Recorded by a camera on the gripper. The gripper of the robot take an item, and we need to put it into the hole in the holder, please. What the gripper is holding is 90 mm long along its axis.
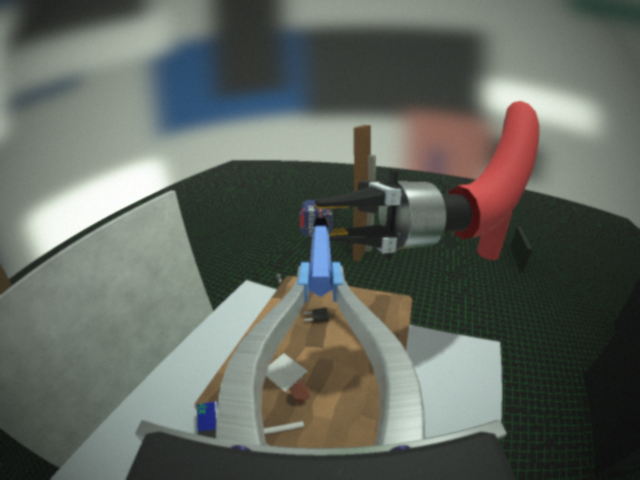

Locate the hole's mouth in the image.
[320, 224]
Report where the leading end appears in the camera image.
[320, 233]
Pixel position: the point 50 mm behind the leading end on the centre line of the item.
[320, 256]
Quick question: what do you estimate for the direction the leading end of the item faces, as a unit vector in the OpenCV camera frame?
[0.00, -0.37, 0.93]
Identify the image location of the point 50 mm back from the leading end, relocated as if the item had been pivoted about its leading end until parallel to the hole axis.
[320, 256]
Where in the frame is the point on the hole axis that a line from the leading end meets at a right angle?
[320, 238]
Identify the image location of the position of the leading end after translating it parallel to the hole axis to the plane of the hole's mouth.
[320, 219]
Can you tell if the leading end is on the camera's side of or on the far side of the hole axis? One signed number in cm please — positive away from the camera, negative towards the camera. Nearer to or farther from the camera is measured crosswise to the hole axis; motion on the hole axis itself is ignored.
-0.50
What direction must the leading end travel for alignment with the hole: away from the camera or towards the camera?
away
